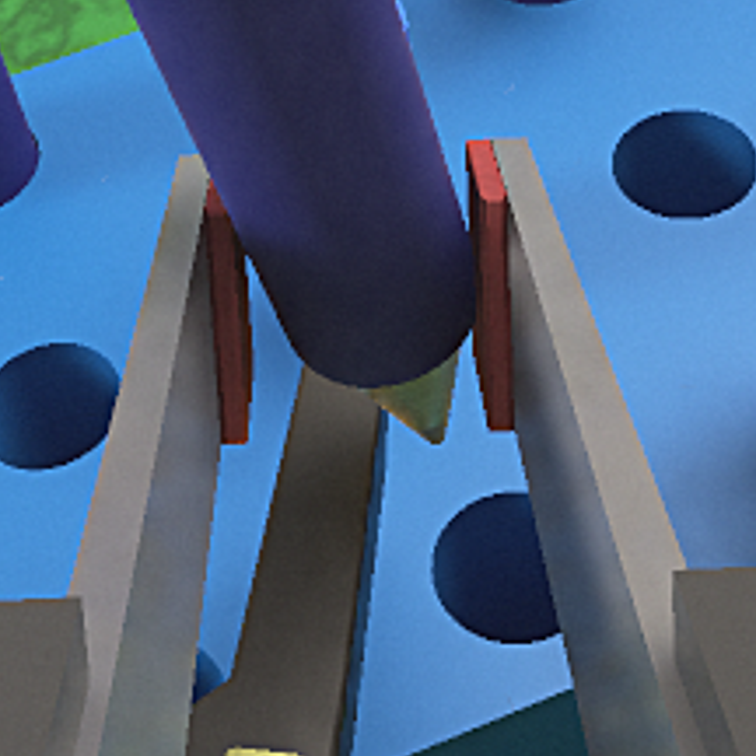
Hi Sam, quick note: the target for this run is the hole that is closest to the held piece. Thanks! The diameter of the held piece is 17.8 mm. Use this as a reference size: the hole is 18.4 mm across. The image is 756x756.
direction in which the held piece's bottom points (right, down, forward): [0.25, 0.63, 0.74]

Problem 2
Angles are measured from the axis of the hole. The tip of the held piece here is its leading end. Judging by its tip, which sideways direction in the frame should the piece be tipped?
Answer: Left

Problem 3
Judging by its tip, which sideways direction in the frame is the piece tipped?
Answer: Right

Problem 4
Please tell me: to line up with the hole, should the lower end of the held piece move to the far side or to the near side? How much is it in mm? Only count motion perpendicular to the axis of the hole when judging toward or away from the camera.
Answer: far side, 2.2 mm
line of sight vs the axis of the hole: 29°
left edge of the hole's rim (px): [431, 576]

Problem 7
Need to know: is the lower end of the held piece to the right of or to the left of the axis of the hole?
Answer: left

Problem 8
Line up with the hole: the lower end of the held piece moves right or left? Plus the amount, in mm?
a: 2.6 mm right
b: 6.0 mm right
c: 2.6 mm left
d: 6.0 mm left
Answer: b
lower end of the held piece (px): [436, 436]
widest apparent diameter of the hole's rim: 169 px
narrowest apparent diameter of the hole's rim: 152 px

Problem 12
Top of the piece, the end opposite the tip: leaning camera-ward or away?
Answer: Camera-ward
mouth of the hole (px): [515, 565]
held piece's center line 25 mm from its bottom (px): [381, 296]
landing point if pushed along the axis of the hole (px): [462, 590]
